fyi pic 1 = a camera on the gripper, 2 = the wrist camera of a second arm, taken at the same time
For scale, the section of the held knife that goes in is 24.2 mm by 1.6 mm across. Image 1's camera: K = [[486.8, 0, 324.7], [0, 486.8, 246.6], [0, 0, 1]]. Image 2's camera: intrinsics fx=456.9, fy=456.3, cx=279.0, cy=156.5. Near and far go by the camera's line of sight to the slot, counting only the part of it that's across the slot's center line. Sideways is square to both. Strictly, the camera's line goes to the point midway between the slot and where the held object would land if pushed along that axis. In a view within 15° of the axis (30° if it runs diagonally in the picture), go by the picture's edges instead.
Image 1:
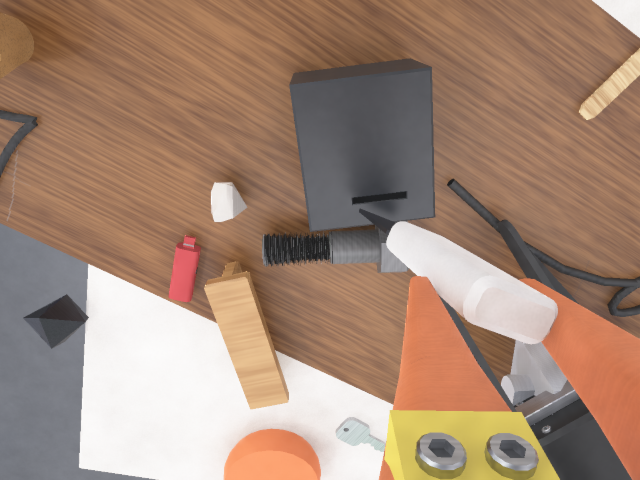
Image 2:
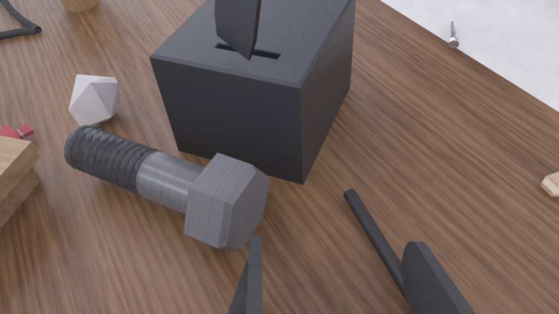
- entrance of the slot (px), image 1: [379, 198]
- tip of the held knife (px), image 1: [379, 216]
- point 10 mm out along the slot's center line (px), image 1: [382, 205]
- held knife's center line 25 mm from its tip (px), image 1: [393, 227]
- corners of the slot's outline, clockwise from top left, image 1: [352, 198], [406, 191], [406, 198], [353, 204]
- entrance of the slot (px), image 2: [246, 50]
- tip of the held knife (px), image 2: [232, 47]
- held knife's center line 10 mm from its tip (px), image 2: [235, 20]
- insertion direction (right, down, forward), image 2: [0.06, 0.69, 0.73]
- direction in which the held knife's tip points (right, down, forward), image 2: [-0.14, 0.76, 0.64]
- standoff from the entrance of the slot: 5.7 mm
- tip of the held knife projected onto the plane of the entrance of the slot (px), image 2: [235, 60]
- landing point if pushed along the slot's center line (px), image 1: [377, 212]
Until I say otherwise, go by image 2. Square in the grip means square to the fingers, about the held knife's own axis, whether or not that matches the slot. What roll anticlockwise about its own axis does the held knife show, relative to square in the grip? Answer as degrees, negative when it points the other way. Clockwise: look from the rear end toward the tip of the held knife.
-21
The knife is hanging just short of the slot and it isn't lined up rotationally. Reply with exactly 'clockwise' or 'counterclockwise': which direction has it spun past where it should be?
clockwise
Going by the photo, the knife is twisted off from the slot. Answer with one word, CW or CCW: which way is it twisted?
CW
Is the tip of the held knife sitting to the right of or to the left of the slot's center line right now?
left
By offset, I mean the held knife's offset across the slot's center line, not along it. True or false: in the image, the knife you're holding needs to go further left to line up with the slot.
False
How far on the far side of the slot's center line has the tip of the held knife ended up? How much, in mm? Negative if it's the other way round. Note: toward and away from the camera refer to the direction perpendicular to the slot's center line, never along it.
-5.5
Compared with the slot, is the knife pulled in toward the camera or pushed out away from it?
Pulled in
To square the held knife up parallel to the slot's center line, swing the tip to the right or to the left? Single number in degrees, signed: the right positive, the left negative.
12
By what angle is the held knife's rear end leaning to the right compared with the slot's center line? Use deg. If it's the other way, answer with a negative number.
12
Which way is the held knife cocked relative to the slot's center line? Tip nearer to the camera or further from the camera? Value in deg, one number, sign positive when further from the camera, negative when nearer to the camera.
-5
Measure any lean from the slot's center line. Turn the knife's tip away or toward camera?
away
